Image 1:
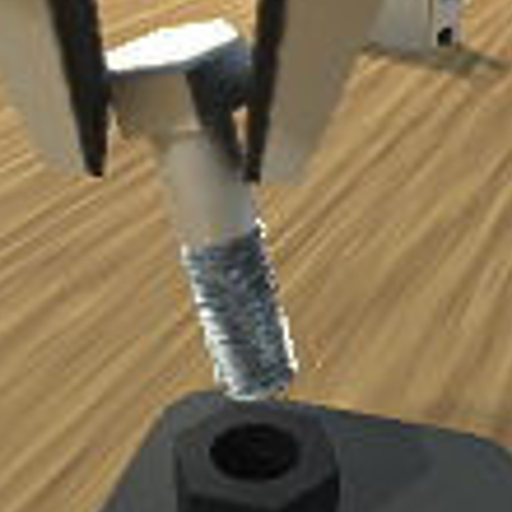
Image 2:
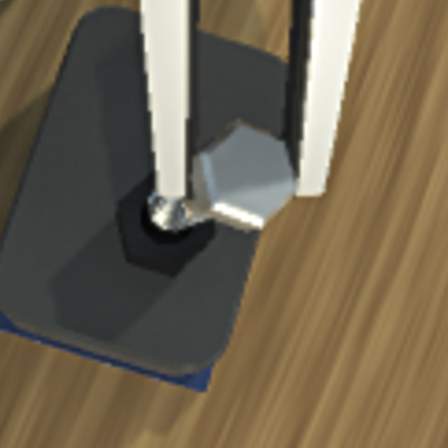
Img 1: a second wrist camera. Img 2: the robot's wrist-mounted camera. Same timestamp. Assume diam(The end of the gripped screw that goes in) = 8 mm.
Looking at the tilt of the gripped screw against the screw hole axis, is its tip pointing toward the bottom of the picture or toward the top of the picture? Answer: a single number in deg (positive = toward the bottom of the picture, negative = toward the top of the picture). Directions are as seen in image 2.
-4

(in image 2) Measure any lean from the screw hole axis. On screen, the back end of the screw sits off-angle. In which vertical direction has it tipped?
Down

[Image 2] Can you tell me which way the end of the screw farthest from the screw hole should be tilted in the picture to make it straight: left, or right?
Left

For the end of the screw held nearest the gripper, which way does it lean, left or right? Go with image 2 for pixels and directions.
right

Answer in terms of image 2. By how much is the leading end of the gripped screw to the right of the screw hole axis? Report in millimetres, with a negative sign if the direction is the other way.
-0.3
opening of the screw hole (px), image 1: (255, 451)
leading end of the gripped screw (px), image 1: (258, 379)
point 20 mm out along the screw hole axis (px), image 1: (255, 286)
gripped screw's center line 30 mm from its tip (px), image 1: (182, 94)
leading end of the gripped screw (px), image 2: (170, 207)
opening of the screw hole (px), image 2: (167, 218)
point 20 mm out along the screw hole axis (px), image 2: (178, 191)
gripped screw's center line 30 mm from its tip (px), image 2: (238, 177)
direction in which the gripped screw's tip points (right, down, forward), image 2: [-0.29, 0.12, 0.95]
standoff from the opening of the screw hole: 9.1 mm
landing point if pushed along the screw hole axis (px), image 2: (165, 218)
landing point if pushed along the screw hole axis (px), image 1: (258, 451)

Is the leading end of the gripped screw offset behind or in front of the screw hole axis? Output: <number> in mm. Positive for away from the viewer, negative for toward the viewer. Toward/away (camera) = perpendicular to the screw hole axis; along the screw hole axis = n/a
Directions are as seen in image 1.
0.1

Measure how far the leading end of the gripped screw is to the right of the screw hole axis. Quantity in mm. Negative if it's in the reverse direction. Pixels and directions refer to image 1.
0.3
